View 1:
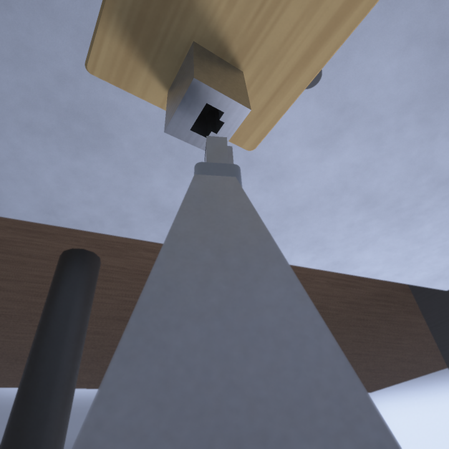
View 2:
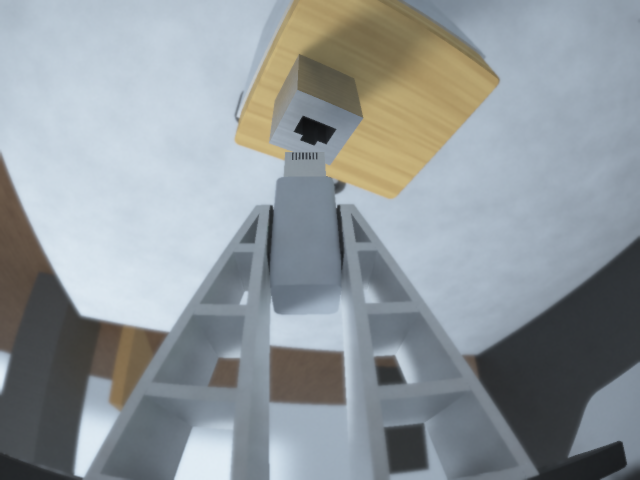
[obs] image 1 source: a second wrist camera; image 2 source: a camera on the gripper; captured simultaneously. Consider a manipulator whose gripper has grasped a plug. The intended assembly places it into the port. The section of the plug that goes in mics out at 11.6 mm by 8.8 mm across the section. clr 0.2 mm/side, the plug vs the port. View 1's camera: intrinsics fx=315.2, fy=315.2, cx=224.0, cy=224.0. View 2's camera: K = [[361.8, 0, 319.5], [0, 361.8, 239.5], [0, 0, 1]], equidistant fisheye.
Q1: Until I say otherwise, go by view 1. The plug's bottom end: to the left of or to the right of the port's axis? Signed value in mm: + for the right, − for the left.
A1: 2
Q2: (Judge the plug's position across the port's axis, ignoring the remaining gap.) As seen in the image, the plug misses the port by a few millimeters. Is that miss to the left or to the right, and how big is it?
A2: To the right, 2 mm
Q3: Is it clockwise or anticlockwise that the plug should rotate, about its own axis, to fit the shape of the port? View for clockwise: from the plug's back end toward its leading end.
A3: clockwise
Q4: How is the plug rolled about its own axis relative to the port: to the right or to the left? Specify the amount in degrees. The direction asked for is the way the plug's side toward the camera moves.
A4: 26 degrees left
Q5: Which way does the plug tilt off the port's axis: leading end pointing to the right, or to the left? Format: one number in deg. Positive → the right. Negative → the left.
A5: 2
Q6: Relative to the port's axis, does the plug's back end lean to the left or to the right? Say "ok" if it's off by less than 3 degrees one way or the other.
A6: ok
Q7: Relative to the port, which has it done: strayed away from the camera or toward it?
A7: away
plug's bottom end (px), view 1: (215, 150)
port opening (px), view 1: (206, 121)
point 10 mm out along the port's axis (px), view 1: (207, 138)
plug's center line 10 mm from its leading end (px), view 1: (215, 170)
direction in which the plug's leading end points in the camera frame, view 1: [-0.03, -0.77, 0.63]
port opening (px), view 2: (315, 130)
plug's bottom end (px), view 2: (304, 160)
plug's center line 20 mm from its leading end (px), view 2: (305, 207)
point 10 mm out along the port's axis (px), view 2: (315, 149)
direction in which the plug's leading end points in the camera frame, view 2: [-0.03, -0.77, 0.63]
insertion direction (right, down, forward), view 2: [-0.03, -0.79, 0.61]
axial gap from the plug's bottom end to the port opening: 12 mm
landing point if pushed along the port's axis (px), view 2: (304, 137)
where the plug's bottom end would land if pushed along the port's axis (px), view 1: (213, 129)
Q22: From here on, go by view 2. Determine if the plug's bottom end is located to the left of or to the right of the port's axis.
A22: left
